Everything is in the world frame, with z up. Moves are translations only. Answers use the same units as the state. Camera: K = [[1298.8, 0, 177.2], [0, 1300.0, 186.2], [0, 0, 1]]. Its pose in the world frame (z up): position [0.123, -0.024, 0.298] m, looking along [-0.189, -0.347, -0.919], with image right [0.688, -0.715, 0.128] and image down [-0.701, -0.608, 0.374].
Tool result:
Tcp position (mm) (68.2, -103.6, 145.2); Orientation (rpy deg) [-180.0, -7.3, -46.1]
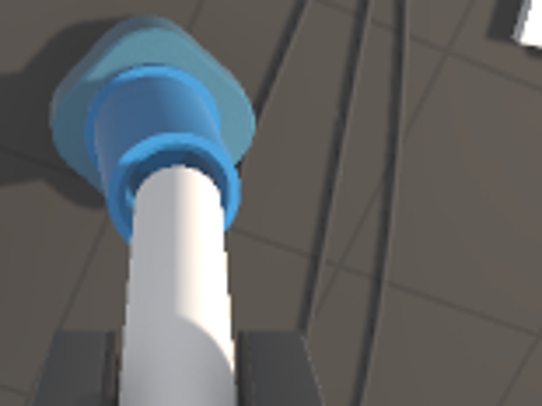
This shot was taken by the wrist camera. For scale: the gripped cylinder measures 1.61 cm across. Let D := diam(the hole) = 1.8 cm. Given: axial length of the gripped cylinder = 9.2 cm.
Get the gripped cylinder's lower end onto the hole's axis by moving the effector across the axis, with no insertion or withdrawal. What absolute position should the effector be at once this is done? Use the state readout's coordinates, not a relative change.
(68.2, -103.6, 145.2)
